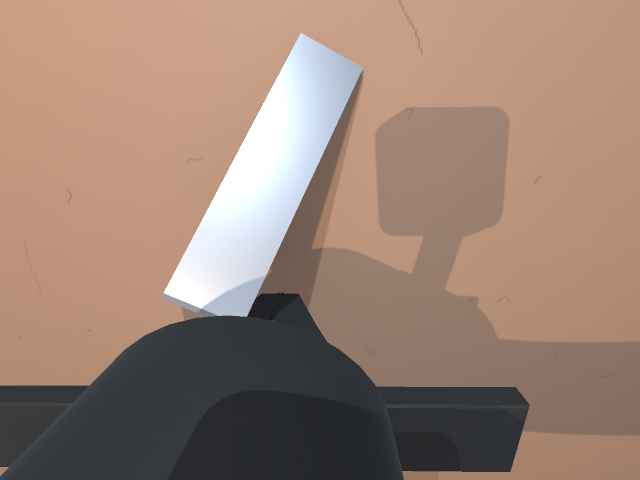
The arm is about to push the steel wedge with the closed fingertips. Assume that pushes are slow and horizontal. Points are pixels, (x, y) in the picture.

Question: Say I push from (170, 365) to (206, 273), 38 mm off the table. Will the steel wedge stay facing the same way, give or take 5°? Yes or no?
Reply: Yes
